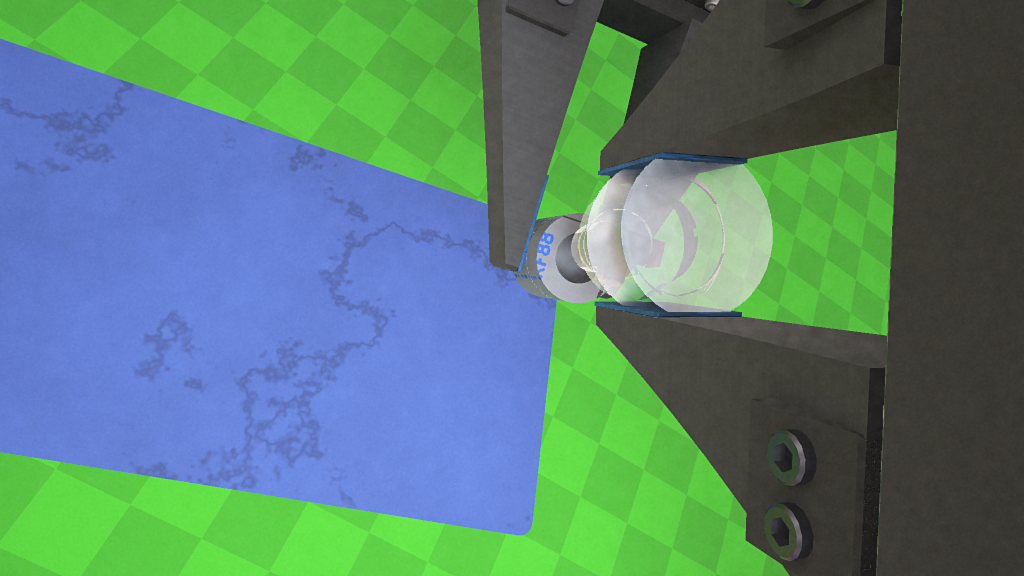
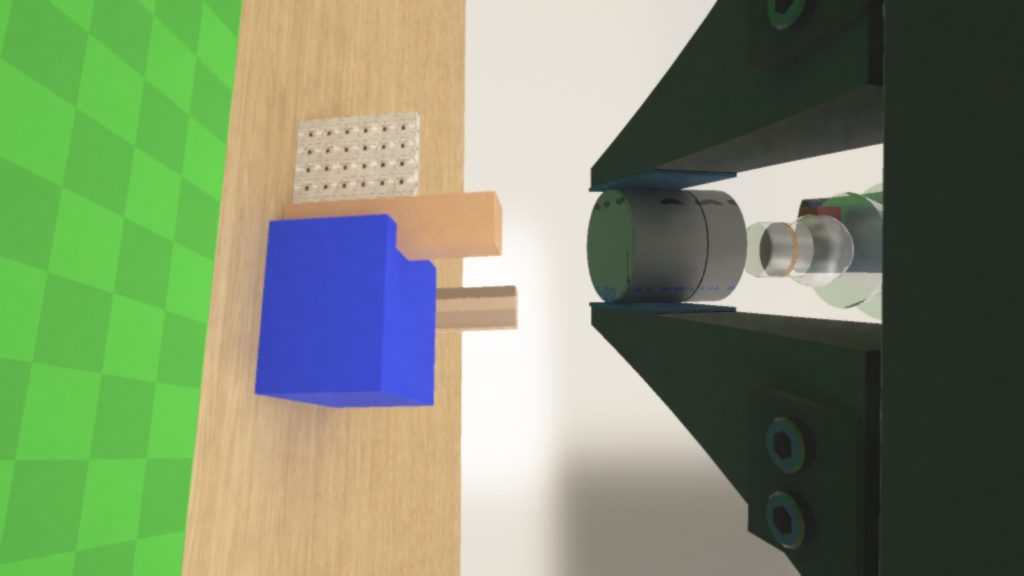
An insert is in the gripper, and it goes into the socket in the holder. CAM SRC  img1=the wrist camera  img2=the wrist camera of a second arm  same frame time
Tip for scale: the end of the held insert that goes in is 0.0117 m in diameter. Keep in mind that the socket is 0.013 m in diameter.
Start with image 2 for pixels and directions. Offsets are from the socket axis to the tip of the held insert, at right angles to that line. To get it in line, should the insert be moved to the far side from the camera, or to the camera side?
To the far side from the camera, 2.4 mm.

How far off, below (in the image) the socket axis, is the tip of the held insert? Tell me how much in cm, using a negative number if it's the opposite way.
+0.07

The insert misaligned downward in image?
Yes

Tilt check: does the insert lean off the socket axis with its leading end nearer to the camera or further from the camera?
further

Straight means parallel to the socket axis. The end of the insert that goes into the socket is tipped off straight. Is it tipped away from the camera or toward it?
away

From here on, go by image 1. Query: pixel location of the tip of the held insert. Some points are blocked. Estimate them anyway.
(592, 248)

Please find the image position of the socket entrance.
(579, 258)

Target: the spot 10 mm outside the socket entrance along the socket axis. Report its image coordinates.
(595, 258)

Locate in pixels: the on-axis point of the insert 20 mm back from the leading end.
(630, 242)

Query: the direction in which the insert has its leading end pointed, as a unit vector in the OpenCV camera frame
[-0.29, 0.00, 0.96]

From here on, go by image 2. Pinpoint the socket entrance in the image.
(713, 246)

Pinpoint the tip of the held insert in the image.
(755, 249)

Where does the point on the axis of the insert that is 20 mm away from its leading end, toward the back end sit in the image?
(838, 250)

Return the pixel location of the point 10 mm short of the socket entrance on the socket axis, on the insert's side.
(754, 246)

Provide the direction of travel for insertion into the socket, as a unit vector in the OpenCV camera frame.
[-0.96, 0.02, -0.27]

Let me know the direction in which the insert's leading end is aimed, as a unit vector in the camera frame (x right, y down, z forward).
[-0.98, 0.00, -0.22]

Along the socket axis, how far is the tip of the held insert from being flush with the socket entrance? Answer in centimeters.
0.84 cm

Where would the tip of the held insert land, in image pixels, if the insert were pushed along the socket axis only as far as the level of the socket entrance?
(720, 249)

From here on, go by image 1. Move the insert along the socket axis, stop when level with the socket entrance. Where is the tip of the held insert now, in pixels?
(579, 248)

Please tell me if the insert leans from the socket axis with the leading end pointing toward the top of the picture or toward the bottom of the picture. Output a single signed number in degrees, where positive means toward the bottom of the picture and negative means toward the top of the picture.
+2.9

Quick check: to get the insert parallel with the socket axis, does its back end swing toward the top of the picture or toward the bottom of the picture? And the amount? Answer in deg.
2.9 degrees down
